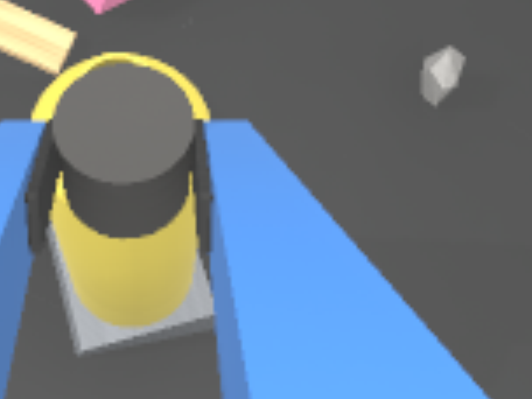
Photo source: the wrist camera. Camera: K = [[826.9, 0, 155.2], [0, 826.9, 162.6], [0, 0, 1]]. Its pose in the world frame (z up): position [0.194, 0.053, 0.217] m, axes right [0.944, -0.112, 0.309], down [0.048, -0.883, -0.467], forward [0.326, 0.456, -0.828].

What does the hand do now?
Tilt the grasped workpiece's back end 6° nearer to the camera, pivoting on its leading end. Shift the grasped workpiece 17.9 mm further from the camera. Then slide it straight on.
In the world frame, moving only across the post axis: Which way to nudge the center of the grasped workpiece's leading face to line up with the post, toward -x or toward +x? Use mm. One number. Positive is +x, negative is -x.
-0.3
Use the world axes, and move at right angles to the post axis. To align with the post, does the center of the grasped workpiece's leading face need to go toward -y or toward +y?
+y
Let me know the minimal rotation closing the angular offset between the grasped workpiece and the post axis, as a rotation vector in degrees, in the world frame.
[5, -1, 2]
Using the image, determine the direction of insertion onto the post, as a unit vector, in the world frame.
[0.32, 0.05, -0.95]
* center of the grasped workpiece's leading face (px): x=127, y=182
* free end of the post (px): x=116, y=88
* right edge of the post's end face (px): x=159, y=84
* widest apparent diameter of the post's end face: 87 px
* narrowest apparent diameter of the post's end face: 75 px
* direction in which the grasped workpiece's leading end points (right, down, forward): [0.00, 0.50, 0.87]
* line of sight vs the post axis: 29°
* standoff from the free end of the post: 2.0 mm
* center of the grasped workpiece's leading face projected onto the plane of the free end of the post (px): x=127, y=187
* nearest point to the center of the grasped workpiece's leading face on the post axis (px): x=116, y=82
